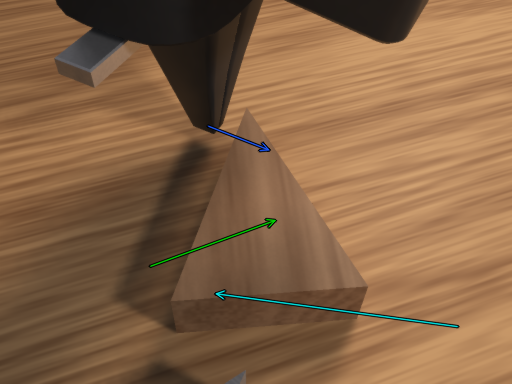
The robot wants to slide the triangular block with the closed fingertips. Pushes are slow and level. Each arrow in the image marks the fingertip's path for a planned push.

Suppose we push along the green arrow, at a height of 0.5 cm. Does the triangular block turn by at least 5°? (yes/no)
yes
